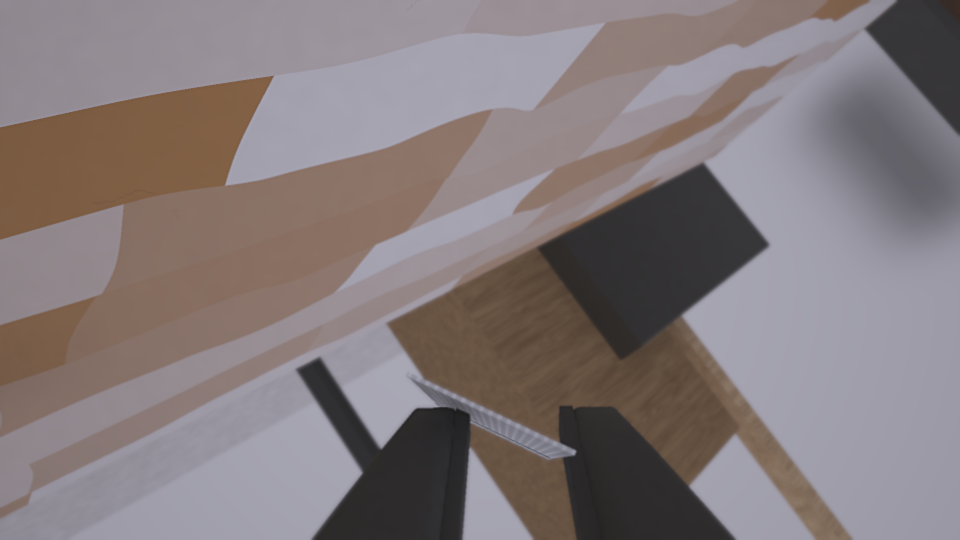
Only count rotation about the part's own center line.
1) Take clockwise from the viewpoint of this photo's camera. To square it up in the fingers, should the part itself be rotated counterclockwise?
yes

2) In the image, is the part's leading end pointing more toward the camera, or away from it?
away
